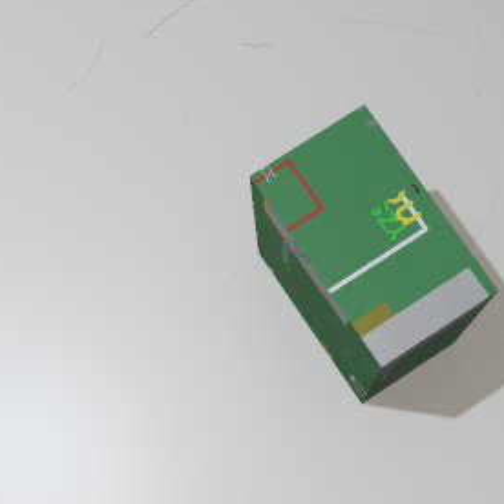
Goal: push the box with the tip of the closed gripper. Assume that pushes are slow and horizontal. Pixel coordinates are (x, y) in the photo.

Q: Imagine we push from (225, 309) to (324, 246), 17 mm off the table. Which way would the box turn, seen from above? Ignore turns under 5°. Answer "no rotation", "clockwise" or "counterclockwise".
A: clockwise

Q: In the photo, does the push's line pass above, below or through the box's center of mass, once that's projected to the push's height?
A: Above it

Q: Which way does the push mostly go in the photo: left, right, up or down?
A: right
